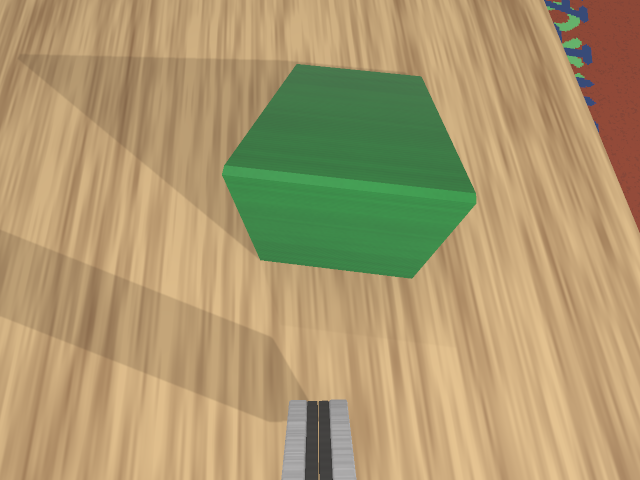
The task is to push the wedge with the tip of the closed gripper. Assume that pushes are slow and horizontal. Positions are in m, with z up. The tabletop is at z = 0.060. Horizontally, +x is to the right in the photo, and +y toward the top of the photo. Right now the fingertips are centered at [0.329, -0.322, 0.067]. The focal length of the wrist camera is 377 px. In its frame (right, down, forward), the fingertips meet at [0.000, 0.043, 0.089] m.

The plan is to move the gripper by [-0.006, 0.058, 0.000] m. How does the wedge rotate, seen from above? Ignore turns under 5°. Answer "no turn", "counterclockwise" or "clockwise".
clockwise
